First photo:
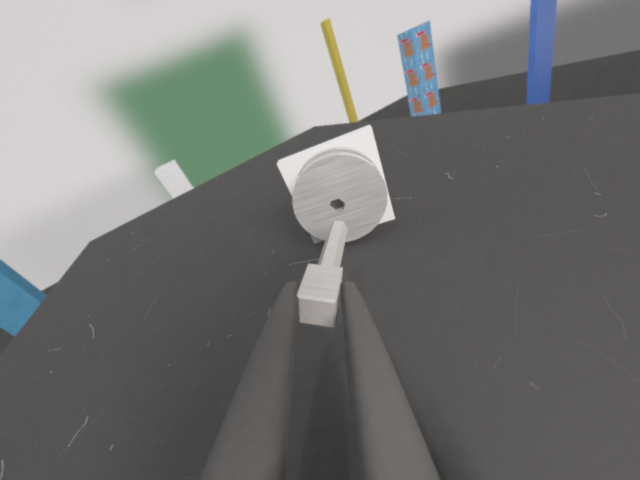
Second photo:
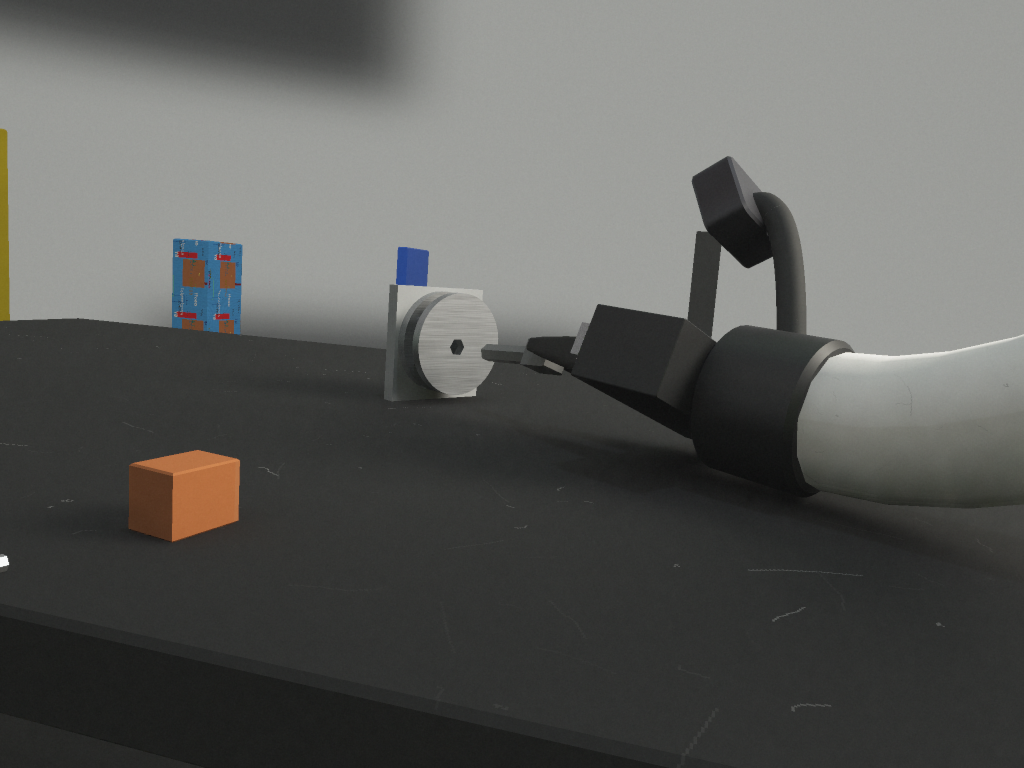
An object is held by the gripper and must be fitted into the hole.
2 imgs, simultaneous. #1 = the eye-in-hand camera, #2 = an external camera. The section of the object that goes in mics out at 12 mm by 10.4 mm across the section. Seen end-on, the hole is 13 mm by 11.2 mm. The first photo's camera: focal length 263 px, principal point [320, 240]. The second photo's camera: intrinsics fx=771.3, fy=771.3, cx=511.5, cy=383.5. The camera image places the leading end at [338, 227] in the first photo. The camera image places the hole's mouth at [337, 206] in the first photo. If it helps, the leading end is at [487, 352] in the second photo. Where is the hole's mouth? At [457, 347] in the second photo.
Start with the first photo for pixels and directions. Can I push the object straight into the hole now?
Not yet. Swing the object's tail end 9 deg to the right and 2 deg further from the camera, pivoting on its leading end. Roll it 21 deg anticlockwise, as seen from its tail end. Then push it straight in.
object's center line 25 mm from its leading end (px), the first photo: [333, 247]
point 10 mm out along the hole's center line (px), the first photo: [337, 211]
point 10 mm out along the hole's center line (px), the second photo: [466, 348]
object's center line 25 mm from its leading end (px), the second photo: [508, 354]
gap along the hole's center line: 0.0330 m
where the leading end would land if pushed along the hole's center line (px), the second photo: [456, 347]
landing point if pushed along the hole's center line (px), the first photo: [337, 206]
